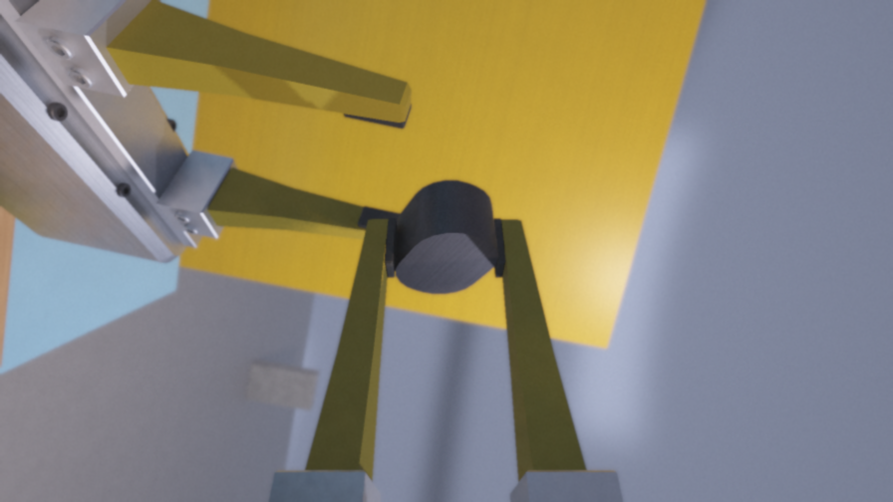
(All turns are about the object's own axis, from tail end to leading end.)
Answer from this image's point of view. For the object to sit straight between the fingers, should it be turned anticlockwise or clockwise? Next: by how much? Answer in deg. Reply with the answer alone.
anticlockwise, 30°
